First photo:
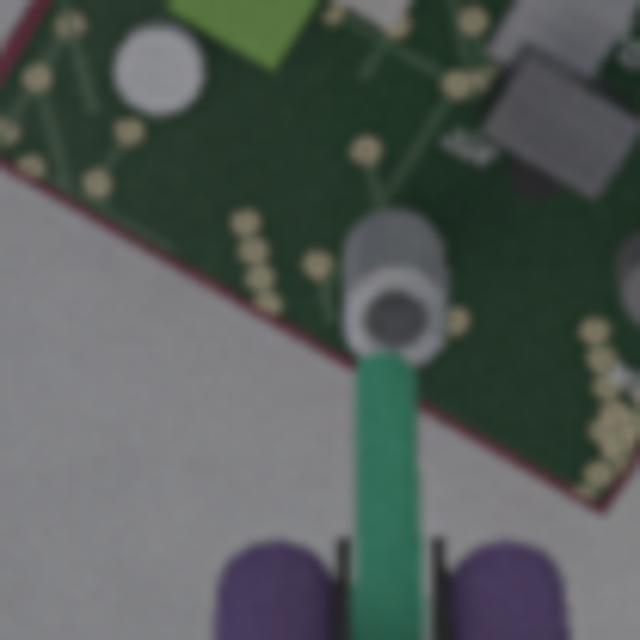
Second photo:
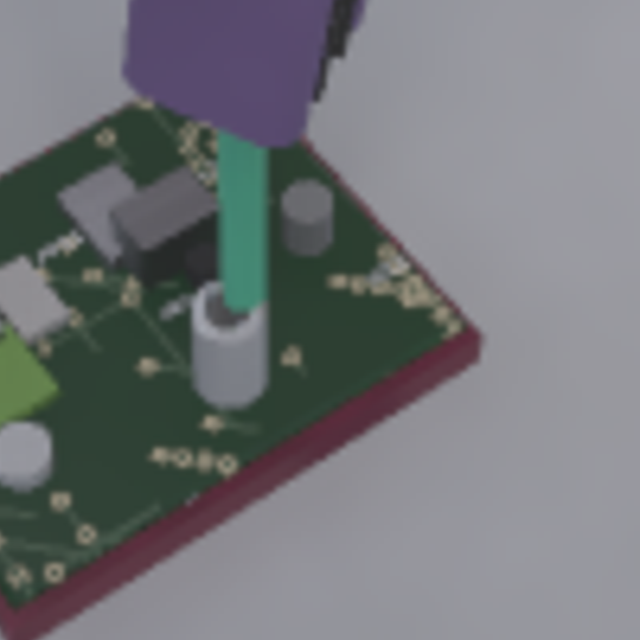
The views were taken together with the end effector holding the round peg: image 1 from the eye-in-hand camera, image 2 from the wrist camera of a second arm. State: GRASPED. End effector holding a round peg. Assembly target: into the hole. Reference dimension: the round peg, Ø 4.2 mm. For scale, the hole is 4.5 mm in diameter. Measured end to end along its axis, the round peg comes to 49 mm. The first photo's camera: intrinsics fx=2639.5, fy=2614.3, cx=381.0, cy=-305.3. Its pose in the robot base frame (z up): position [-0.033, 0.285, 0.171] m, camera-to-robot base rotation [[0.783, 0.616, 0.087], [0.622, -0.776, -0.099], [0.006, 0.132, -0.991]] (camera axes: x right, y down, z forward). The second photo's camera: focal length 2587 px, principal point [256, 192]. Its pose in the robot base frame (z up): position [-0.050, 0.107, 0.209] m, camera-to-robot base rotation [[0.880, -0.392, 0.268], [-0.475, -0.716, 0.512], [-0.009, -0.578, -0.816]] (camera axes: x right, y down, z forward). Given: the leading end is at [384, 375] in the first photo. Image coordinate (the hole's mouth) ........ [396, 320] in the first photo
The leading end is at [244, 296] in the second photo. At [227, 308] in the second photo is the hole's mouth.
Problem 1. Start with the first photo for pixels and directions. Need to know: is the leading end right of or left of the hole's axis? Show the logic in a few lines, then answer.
Leading end at [384, 375], hole at [396, 320]
Gap along the axis ≈ 4.8 mm
Pushed straight in, it lands at [384, 350]
Its miss has a component of 12.5 px left
Scale that way ≈ 14.05 px/mm
Offset = 12.5 / 14.05 = 0.9 mm
Answer: Left

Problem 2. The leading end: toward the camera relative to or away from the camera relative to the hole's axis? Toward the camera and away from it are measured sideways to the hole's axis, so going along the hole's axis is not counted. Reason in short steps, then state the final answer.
The first photo: leading end at [384, 375], hole at [396, 320]
The second photo: leading end at [244, 296], hole at [227, 308]
Let g be the gap along the axis, d the offset away from the first photo's camera, and s the offset to the right in the first photo
s ≈ -0.9 mm
In the first photo it looks 3.7 mm out along the axis: 0.36 g + 0.93 d + 0.01 s = 3.7
In the second photo it looks 1.2 mm out along the axis: 0.54 g - 0.34 d + 0.77 s = 1.2
Solving: g = 4.8 mm, d = 2.1 mm
Answer: Away

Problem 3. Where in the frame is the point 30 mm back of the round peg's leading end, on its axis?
[388, 575]

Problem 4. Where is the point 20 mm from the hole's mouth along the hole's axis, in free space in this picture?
[399, 435]

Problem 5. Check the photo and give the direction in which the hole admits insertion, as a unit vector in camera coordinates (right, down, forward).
[-0.01, -0.13, 0.99]

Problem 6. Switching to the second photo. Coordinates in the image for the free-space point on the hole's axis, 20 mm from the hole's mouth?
[224, 192]

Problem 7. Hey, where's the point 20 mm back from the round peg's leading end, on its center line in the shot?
[241, 177]

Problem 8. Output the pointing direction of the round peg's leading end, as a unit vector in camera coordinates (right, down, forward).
[0.01, 0.58, 0.82]

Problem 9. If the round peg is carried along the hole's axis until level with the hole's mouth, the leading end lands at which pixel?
[244, 322]
